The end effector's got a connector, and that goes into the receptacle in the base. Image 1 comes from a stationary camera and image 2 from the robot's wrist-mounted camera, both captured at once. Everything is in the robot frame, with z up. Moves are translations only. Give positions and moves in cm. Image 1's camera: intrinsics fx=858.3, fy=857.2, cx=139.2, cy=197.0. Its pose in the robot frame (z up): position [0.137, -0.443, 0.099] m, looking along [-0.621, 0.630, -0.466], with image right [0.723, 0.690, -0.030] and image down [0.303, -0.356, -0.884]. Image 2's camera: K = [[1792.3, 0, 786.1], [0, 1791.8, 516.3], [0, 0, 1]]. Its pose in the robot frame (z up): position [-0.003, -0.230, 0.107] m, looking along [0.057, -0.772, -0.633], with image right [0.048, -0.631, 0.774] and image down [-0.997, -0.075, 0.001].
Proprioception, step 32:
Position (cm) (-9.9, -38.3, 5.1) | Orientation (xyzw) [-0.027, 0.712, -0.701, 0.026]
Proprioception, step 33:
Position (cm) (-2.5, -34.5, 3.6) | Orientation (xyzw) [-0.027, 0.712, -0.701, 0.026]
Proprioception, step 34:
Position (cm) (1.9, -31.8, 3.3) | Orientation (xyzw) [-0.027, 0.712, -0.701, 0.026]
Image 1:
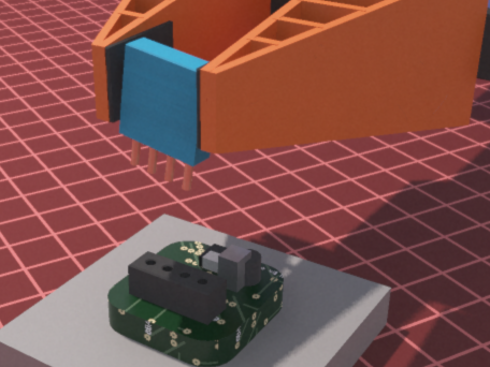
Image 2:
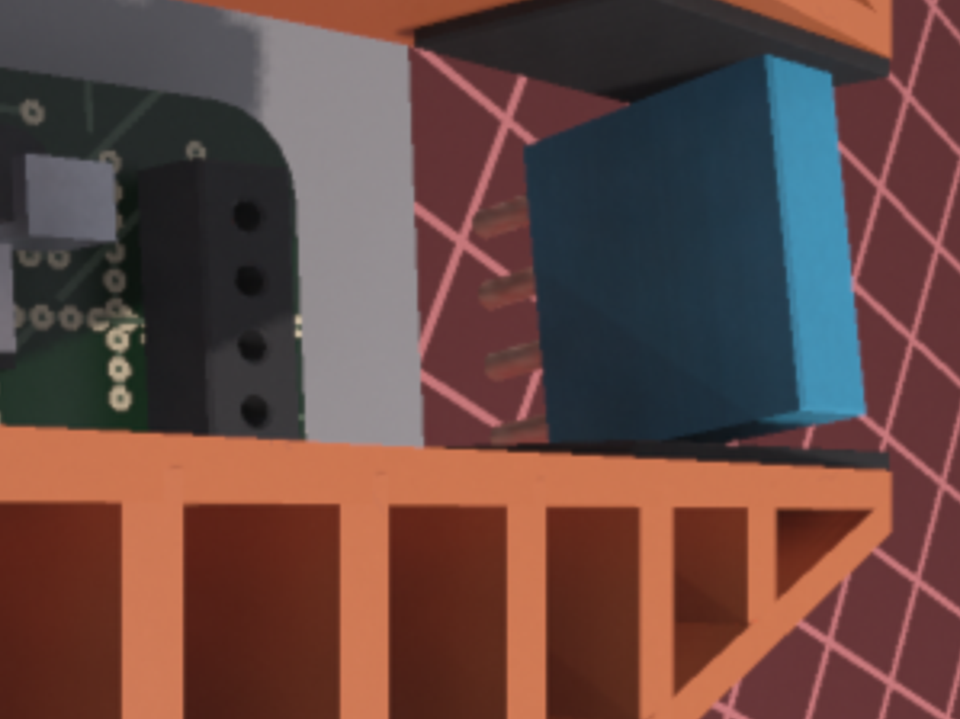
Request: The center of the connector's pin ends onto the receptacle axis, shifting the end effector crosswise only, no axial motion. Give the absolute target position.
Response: (2.2, -31.6, 3.3)
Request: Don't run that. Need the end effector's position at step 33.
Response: (-2.5, -34.5, 3.6)
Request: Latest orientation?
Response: [-0.027, 0.712, -0.701, 0.026]
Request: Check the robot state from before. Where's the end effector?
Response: (1.9, -31.8, 3.3)
